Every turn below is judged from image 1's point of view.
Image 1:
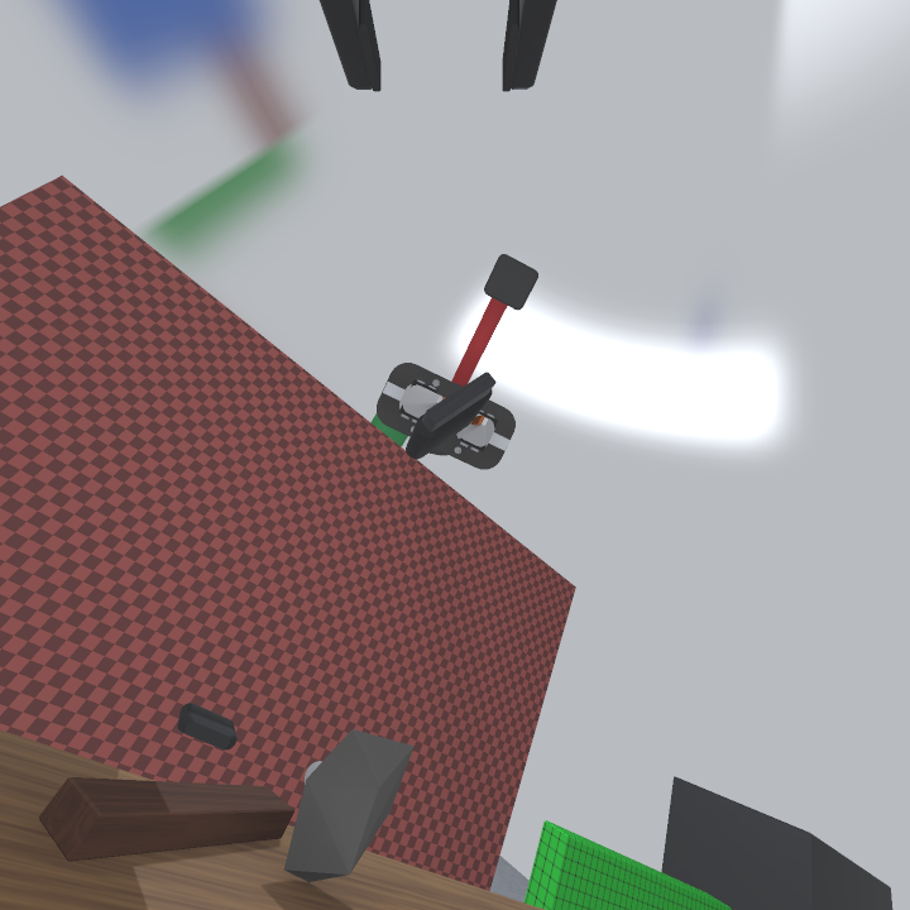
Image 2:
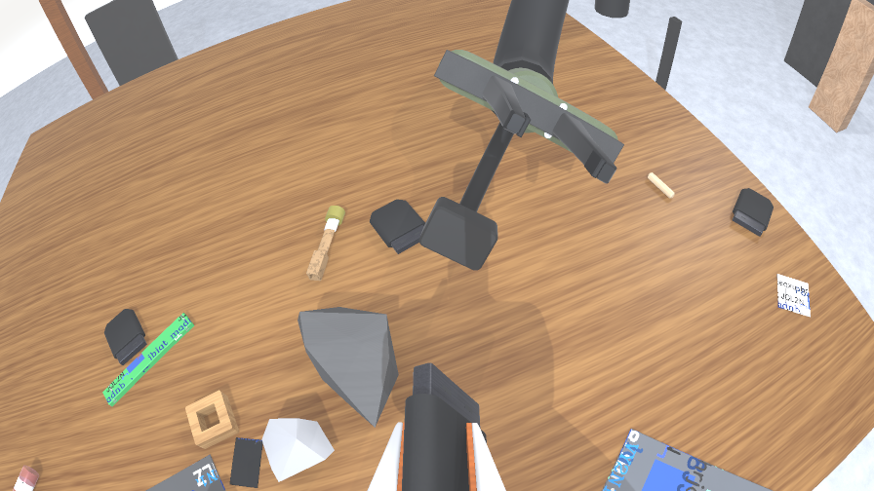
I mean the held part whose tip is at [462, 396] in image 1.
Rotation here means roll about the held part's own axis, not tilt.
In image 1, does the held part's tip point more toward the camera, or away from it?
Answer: Toward
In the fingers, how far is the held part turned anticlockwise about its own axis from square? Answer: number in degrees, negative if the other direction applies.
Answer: -29
